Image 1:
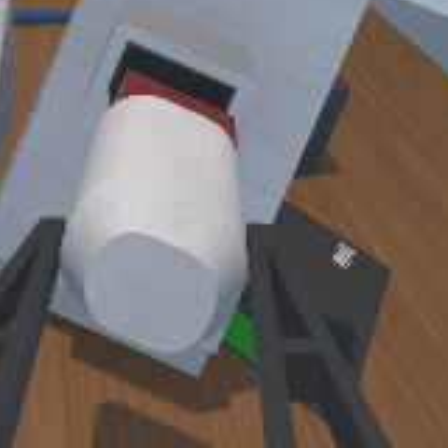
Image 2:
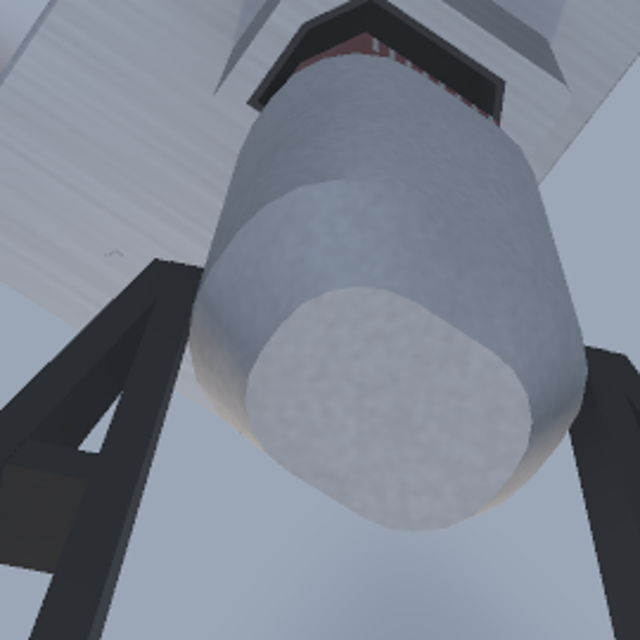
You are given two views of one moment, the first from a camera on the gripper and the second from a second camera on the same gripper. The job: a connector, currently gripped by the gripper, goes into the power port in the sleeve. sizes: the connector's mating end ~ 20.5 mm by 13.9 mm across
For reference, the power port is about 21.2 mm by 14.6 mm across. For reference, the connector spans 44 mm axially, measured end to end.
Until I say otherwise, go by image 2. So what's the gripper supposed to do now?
It's lined up and straight, so push it straight in.
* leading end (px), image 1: [165, 128]
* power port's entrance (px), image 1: [165, 102]
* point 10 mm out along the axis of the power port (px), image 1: [163, 126]
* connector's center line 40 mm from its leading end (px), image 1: [152, 271]
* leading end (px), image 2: [387, 138]
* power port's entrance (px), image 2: [390, 102]
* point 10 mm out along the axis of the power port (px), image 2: [390, 138]
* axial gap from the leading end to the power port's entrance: 10 mm
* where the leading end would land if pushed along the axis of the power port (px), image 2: [387, 100]
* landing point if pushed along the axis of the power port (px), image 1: [167, 103]
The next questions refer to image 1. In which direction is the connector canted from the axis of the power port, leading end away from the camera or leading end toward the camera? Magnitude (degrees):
0.0 degrees
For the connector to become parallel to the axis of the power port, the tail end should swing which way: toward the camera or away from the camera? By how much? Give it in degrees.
0.0 degrees
